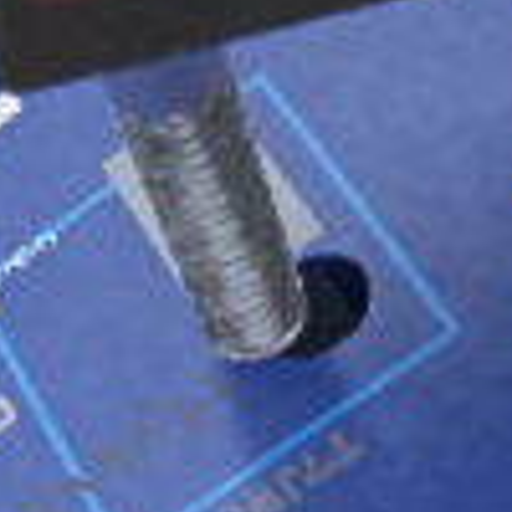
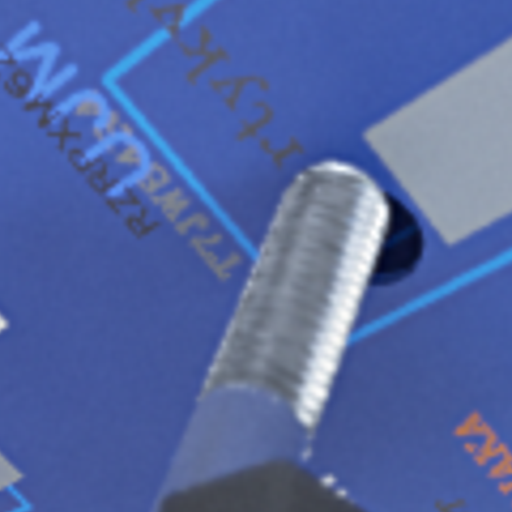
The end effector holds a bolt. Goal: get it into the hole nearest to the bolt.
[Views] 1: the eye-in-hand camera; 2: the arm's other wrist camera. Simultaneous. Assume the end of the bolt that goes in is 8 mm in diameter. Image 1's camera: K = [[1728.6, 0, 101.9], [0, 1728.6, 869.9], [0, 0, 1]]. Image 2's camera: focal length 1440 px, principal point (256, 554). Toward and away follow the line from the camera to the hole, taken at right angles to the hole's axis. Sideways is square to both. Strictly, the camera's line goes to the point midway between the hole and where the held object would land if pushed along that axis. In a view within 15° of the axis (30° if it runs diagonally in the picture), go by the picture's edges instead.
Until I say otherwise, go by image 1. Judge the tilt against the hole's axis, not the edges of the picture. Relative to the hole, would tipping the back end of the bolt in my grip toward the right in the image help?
No
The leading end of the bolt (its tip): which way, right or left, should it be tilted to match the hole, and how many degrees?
Right, 6°
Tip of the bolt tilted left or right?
Left
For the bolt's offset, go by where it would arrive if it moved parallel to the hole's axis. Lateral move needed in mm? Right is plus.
4.0 mm
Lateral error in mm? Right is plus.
-4.0 mm
